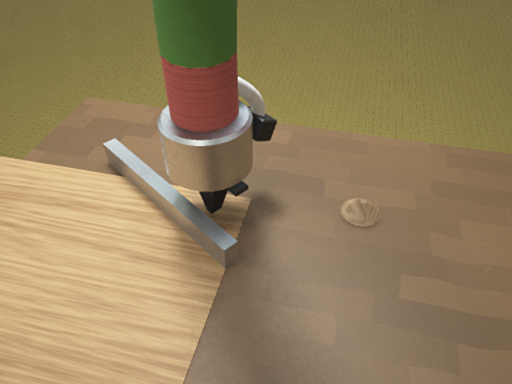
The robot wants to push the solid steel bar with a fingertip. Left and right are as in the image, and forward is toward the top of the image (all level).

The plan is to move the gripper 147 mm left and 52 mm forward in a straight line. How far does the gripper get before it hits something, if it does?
About 28 mm
